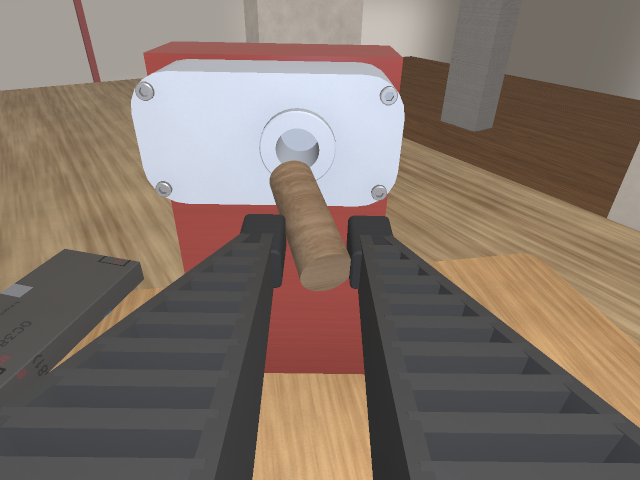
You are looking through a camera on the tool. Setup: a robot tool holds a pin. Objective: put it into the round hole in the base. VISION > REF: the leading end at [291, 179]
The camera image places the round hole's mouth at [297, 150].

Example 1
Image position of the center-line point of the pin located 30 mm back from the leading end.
[318, 251]

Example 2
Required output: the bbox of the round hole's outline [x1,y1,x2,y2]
[275, 128, 319, 170]

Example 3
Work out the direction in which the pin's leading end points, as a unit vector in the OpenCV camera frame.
[-0.27, -0.69, 0.67]

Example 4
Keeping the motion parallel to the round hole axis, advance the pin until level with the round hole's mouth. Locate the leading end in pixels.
[292, 168]

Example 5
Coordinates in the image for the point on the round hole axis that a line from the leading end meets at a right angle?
[296, 159]

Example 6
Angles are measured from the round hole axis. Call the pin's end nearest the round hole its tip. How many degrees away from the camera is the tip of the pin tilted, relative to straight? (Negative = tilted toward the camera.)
-11°

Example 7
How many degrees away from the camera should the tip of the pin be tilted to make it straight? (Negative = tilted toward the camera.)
11°

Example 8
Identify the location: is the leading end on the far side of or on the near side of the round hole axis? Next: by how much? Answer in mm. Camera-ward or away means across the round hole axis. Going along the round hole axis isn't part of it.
far side, 6.2 mm

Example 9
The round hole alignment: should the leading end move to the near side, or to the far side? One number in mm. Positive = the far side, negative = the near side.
-6.2

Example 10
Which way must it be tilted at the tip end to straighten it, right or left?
right
